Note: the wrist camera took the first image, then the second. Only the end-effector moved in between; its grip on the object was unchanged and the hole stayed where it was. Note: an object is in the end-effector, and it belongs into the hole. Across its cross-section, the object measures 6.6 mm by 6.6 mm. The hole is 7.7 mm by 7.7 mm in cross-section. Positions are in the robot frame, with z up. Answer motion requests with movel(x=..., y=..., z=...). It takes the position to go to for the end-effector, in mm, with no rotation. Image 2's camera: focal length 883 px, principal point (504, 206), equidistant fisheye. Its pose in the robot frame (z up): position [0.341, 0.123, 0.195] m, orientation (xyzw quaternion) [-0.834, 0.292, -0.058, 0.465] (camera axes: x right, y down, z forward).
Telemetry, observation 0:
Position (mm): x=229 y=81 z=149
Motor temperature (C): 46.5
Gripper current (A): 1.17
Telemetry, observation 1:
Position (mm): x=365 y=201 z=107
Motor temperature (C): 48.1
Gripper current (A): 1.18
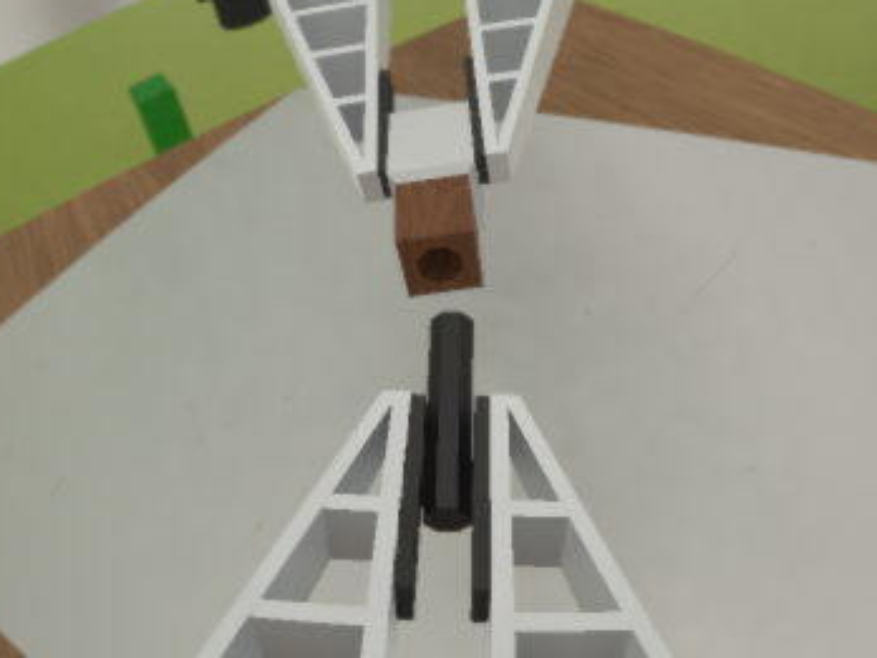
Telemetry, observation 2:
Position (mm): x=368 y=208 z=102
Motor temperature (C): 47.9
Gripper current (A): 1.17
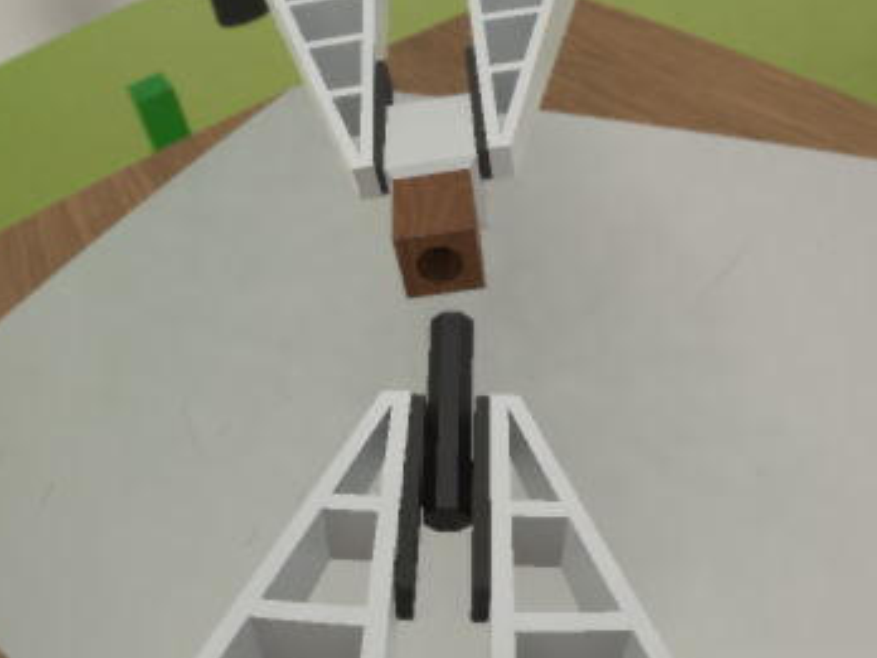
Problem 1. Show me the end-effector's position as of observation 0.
x=229 y=81 z=149
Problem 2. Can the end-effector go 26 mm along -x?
movel(x=342, y=208, z=102)
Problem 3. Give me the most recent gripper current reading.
1.17 A
